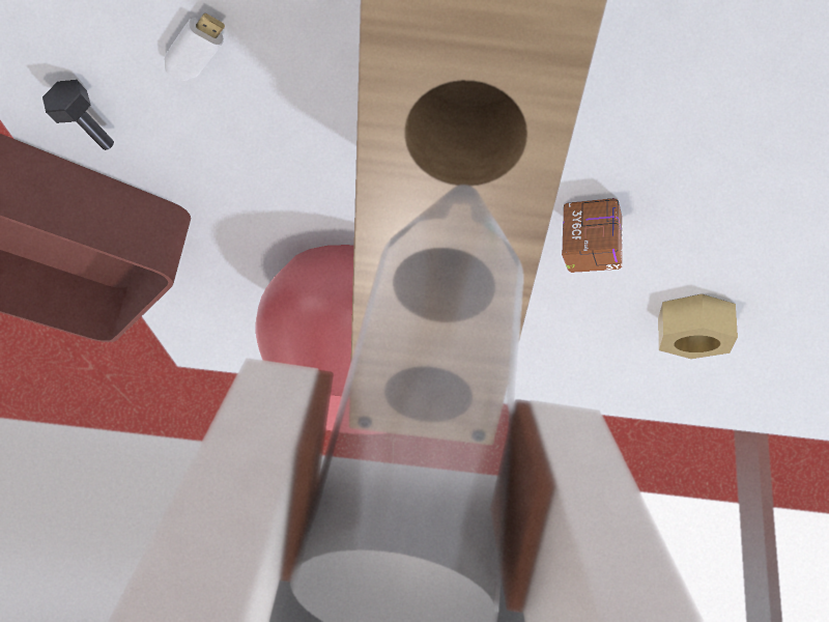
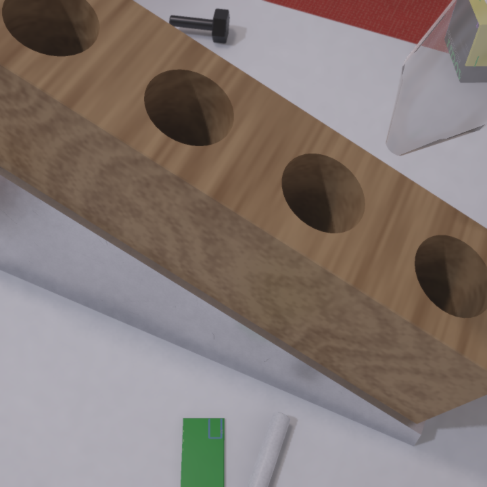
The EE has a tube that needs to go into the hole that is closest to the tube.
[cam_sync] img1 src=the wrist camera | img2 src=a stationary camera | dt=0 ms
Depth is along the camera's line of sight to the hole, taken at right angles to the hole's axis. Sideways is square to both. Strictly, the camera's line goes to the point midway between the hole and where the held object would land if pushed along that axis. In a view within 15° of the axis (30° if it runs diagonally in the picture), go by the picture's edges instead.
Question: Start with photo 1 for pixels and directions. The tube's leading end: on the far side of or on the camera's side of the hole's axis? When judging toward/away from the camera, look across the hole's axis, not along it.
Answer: Camera's side

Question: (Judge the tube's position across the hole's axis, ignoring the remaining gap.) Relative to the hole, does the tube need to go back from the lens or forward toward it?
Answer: Back from the lens, 6.5 mm.

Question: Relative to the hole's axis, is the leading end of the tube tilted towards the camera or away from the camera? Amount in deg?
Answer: 0 degrees

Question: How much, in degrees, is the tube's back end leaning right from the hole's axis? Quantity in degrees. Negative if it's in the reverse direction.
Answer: -4

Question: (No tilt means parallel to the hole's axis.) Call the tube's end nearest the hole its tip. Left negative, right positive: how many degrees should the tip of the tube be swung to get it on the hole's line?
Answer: -4°
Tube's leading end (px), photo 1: (464, 198)
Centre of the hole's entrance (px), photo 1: (465, 136)
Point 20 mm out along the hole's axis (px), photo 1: (461, 187)
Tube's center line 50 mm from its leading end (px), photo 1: (429, 392)
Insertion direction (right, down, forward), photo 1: [0.09, -0.71, 0.70]
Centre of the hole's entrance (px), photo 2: (324, 192)
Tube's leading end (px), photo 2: (396, 146)
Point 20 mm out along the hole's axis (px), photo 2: (354, 157)
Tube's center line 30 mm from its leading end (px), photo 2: (464, 71)
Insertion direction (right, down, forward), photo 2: [-0.34, 0.44, 0.83]
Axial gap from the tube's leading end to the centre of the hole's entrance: 32.5 mm
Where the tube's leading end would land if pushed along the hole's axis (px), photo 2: (341, 204)
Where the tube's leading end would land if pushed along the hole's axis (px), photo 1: (470, 111)

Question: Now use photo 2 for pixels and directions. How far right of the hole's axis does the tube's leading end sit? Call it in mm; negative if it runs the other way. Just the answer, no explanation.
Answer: +6.5

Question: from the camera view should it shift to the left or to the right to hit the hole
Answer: to the left
